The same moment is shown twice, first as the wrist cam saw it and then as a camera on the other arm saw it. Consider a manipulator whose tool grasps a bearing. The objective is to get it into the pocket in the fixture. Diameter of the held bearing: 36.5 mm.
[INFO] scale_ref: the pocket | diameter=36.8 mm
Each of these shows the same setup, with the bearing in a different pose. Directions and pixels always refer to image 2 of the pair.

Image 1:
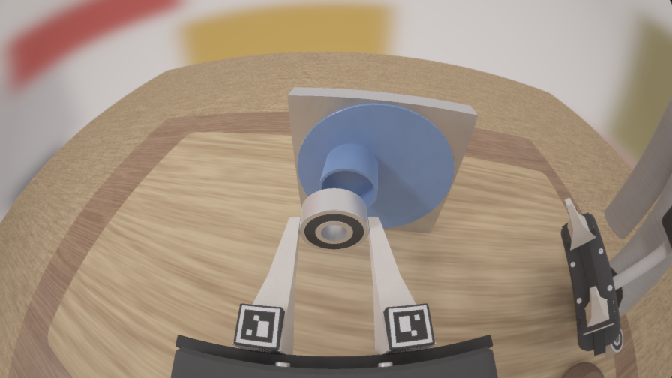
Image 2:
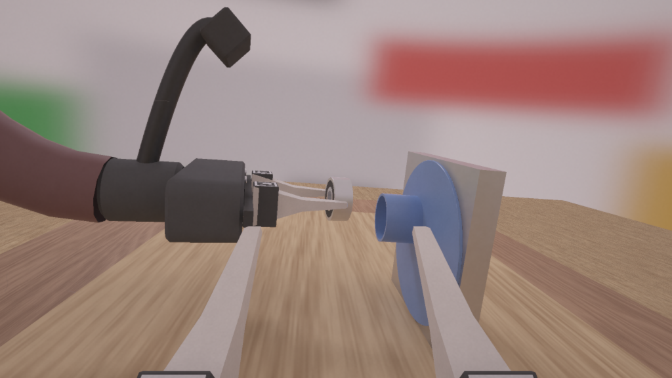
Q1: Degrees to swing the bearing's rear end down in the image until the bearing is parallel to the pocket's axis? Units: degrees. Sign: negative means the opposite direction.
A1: -2
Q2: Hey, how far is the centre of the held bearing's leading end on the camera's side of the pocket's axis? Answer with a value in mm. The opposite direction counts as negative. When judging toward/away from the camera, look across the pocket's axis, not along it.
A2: -2.1
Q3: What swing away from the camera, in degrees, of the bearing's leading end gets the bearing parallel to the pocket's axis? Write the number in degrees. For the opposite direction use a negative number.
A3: -8
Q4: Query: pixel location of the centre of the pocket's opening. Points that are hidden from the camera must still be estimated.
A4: [380, 217]

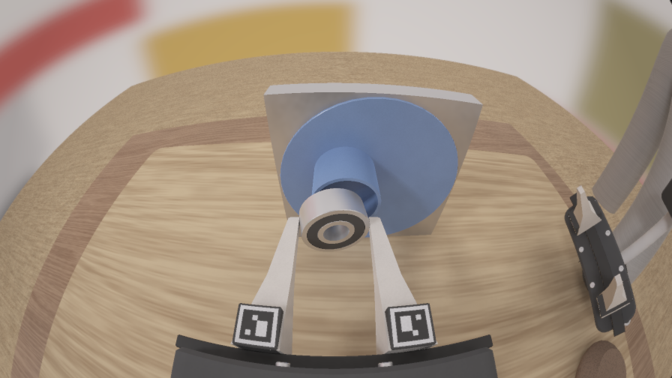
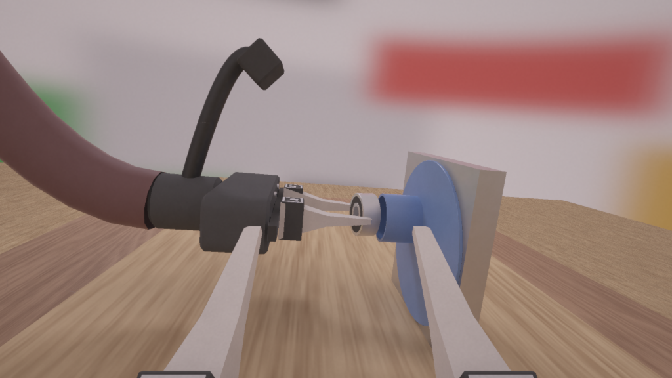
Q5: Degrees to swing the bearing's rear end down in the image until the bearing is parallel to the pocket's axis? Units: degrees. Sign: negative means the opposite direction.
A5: -3
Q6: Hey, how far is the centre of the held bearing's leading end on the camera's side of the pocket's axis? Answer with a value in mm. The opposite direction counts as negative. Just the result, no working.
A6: -8.2
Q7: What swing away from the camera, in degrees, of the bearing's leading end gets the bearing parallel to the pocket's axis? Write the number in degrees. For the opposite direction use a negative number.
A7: -9
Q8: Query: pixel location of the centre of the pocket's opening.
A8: [380, 217]

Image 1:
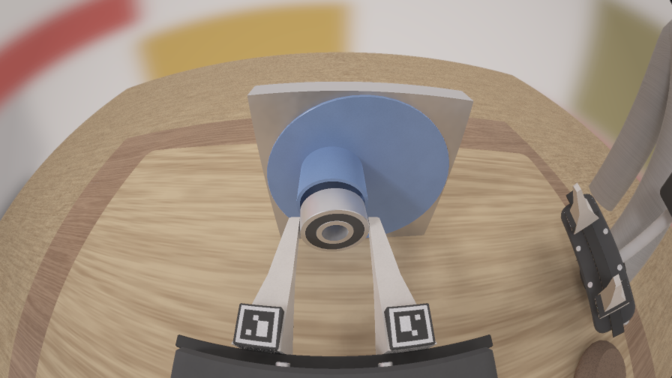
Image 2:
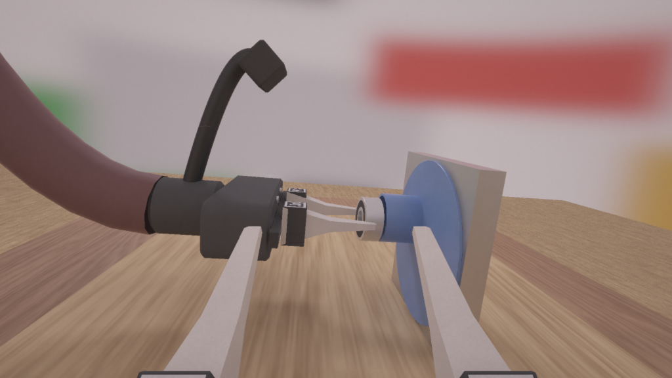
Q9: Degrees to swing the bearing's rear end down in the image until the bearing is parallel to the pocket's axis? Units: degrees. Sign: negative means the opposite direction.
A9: -1
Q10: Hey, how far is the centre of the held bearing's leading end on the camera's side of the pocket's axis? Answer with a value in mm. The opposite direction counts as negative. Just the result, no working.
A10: -0.4
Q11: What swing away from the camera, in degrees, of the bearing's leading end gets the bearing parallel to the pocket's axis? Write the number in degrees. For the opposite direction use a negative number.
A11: -3
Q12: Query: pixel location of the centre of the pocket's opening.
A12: [380, 217]

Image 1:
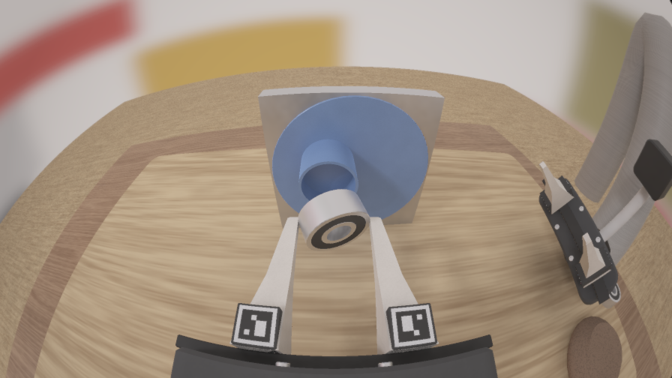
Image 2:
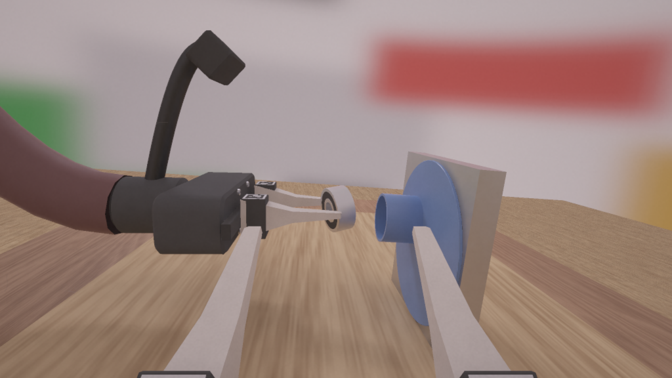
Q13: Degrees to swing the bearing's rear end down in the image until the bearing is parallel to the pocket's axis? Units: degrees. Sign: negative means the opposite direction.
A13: -15
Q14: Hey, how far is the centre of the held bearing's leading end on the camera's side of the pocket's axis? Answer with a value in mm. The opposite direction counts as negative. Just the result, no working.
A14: +1.6
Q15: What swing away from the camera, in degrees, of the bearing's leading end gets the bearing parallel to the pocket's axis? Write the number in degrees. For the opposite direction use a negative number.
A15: -16
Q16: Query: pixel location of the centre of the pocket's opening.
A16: [380, 217]

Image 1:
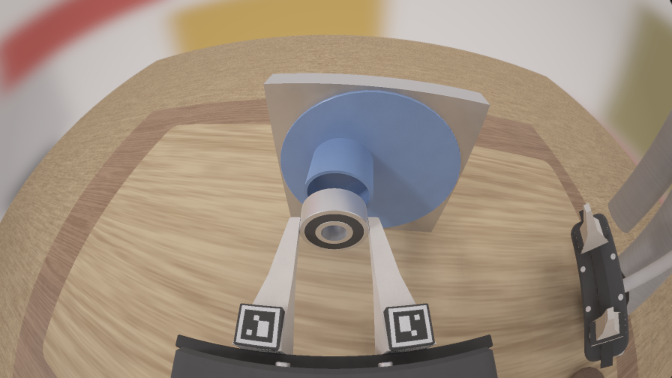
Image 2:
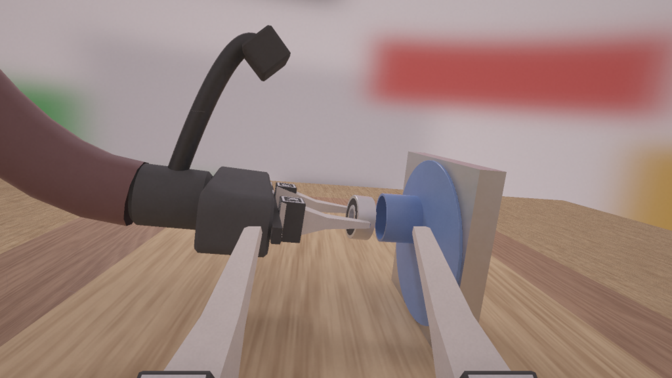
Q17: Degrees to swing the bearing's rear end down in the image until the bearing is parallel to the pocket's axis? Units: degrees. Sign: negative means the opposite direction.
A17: +2
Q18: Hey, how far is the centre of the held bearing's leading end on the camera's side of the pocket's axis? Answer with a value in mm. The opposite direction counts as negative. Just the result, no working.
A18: -1.5
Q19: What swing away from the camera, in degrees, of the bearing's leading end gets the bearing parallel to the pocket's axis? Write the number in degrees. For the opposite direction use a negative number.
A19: -8
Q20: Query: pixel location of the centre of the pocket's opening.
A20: [380, 217]

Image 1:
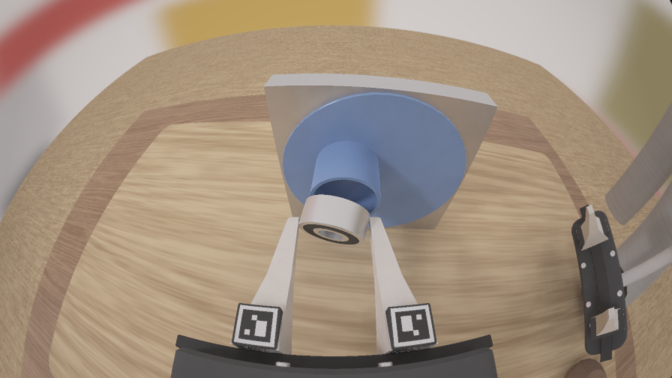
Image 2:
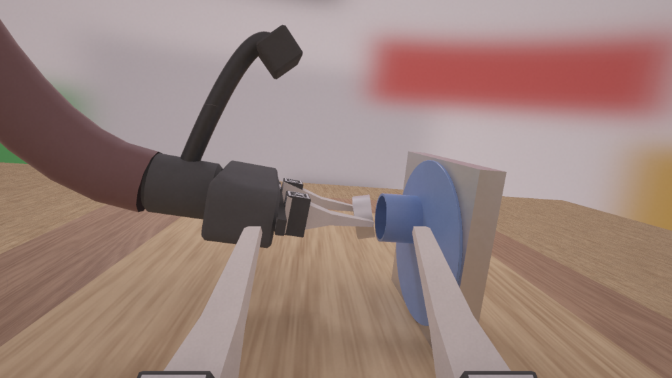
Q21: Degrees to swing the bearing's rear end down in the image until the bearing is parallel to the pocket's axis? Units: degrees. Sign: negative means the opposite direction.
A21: -11
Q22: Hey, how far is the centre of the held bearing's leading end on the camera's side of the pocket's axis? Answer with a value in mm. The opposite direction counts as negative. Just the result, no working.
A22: -3.7
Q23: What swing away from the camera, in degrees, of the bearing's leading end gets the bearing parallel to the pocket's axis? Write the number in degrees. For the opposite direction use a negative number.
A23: +13
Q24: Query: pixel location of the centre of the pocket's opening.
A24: [380, 217]
